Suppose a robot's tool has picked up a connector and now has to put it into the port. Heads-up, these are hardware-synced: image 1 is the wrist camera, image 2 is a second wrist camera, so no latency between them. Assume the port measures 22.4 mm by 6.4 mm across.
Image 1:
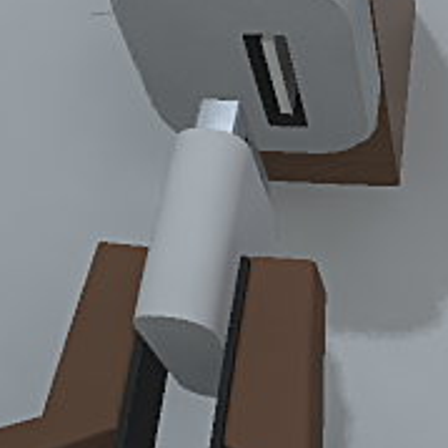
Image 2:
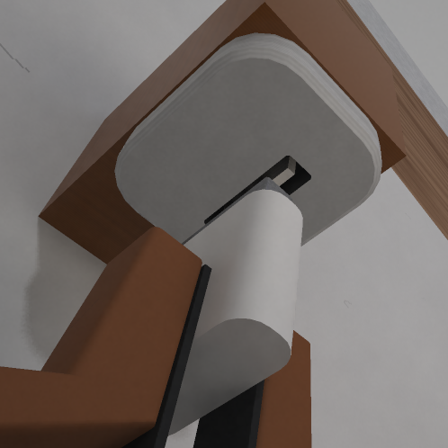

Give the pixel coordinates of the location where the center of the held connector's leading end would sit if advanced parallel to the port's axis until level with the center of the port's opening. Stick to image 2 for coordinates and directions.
[242, 186]
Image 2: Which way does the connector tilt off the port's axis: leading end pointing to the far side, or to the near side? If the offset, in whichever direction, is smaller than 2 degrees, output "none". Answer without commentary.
none
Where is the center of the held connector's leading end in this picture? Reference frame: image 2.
[233, 223]
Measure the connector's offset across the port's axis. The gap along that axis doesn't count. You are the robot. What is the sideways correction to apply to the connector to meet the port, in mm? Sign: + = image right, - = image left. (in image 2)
+3 mm
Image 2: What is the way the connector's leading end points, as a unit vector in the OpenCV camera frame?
[0.00, -0.59, 0.80]
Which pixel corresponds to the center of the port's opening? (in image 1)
[276, 83]
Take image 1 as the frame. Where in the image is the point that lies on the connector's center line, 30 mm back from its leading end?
[199, 341]
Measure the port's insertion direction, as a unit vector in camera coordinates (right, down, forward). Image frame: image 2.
[0.00, -0.59, 0.80]
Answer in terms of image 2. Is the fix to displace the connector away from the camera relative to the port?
Yes
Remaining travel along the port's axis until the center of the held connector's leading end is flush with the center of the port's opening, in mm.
11 mm
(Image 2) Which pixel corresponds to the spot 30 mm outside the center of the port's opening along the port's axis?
[232, 318]
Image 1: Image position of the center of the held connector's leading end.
[237, 144]
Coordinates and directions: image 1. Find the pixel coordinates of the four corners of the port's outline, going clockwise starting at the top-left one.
[241, 33], [285, 35], [308, 127], [268, 125]
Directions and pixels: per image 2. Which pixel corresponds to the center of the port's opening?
[256, 200]
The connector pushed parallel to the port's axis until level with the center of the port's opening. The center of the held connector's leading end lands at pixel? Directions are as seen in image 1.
[251, 81]
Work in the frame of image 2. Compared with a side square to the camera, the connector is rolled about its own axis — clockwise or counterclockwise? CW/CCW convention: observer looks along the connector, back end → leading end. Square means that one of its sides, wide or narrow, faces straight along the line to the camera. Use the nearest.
clockwise
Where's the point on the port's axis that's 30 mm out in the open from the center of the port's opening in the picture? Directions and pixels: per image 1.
[242, 266]
